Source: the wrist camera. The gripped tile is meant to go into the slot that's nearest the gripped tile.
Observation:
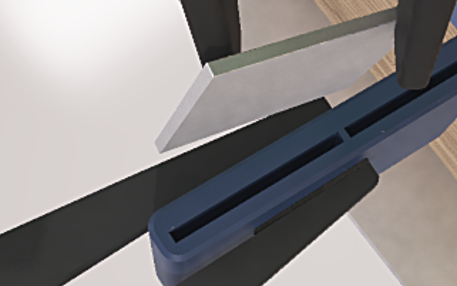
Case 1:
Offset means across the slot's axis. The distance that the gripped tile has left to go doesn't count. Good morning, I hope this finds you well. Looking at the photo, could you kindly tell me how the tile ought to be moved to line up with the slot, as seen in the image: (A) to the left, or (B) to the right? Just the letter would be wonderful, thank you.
B
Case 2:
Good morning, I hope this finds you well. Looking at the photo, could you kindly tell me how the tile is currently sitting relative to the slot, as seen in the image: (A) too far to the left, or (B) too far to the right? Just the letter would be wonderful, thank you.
A
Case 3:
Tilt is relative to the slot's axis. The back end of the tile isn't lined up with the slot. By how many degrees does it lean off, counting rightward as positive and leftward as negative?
+13°
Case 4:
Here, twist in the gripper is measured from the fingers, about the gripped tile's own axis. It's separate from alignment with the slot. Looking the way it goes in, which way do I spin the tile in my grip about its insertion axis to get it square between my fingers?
Clockwise
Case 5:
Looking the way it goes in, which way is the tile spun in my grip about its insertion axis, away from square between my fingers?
Counterclockwise
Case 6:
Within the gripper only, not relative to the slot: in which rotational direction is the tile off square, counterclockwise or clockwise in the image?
Counterclockwise
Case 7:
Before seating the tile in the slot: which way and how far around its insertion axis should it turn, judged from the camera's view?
counterclockwise 7°
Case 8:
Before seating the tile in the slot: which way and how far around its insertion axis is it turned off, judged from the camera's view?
clockwise 7°
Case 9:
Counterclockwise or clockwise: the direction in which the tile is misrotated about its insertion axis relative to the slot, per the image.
clockwise
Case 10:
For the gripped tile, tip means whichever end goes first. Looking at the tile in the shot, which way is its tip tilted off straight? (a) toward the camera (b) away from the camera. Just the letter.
a
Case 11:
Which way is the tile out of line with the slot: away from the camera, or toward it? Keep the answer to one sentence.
It is out of line away from the camera.
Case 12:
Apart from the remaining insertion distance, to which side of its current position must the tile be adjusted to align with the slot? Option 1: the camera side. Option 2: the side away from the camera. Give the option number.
1
